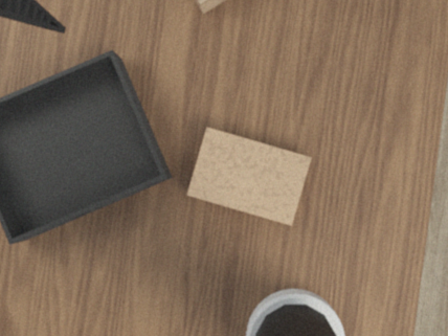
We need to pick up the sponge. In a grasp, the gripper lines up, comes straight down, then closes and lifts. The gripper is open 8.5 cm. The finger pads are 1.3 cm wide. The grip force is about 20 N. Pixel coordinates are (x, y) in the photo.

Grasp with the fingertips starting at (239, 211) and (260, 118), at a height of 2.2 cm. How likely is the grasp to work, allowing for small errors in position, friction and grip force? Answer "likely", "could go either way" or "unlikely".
could go either way
